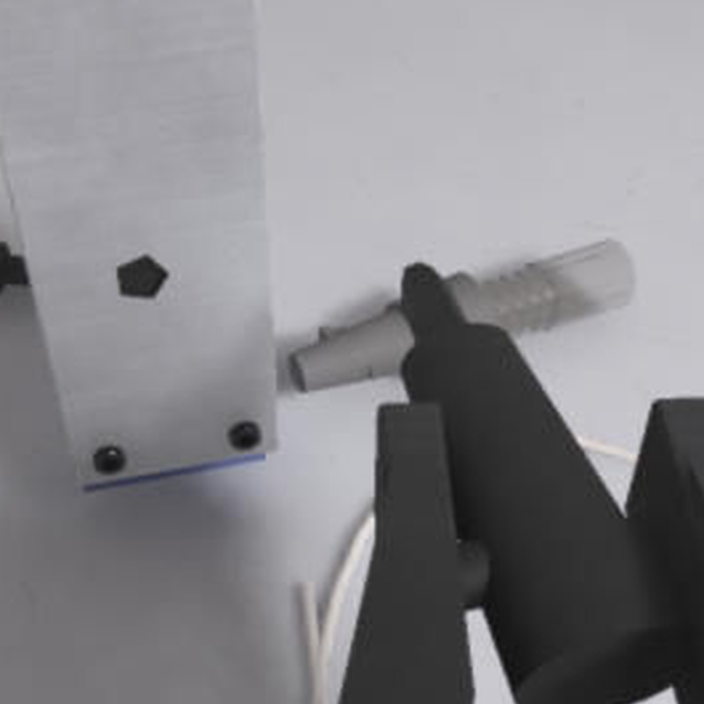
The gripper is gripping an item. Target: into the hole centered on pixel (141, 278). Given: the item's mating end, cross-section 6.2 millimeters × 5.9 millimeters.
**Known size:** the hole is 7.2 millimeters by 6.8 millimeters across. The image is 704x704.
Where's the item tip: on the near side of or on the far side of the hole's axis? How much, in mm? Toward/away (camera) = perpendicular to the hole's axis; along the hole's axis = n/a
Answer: 1 mm to the near side
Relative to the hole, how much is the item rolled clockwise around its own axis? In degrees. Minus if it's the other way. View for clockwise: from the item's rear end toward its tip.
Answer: 0.0
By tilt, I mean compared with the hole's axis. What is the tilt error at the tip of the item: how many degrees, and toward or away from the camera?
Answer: 1.5° toward the camera
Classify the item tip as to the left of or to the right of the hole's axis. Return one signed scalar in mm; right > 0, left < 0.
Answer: 33
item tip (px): (414, 272)
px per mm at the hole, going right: 7.5
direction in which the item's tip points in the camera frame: [-0.21, -0.73, 0.65]
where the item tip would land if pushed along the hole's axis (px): (371, 188)
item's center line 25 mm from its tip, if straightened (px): (483, 410)
